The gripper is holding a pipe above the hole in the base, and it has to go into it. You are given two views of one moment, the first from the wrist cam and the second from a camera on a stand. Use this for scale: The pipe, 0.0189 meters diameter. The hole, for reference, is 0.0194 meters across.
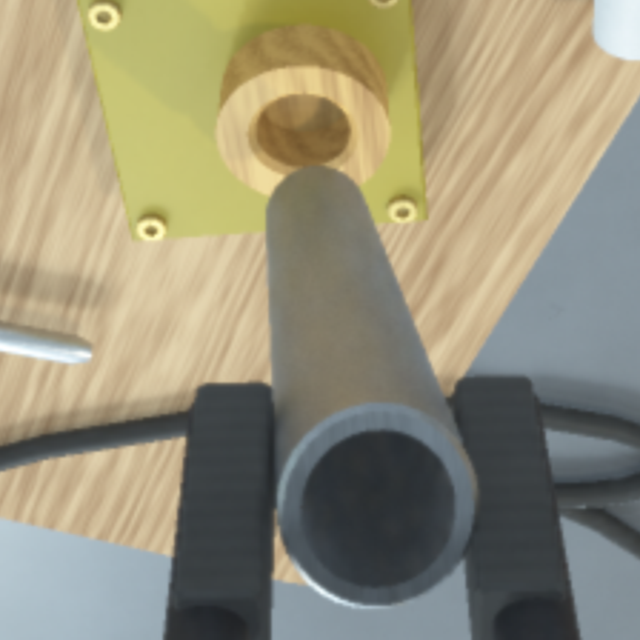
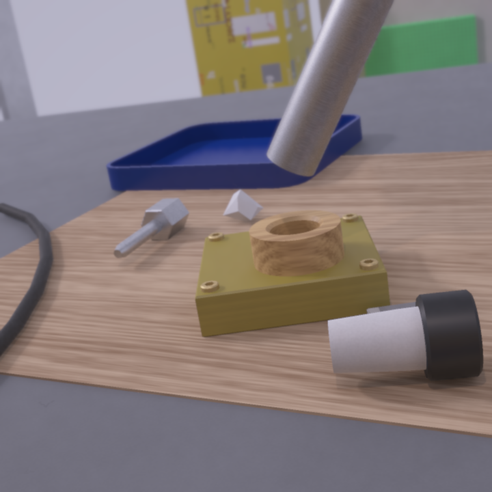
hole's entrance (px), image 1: (303, 136)
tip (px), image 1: (316, 217)
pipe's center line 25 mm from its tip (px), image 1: (324, 253)
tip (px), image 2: (290, 163)
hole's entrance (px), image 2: (294, 224)
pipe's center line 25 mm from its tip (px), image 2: (318, 101)
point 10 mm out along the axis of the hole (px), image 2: (291, 199)
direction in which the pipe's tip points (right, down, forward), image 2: [-0.37, 0.83, 0.41]
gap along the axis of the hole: 25 mm
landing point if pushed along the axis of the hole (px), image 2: (299, 226)
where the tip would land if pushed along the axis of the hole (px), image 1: (317, 128)
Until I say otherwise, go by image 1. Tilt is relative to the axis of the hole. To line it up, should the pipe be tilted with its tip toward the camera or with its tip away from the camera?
Tilt it 31° with its tip toward the camera.
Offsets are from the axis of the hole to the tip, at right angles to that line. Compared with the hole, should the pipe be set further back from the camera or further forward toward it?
Further back
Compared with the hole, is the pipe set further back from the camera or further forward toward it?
Further forward
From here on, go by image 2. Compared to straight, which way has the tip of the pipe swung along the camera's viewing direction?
Away from the camera
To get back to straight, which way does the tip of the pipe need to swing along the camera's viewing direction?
Toward the camera
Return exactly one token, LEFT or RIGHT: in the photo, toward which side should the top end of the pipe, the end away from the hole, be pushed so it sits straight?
LEFT
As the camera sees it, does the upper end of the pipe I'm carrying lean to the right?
Yes
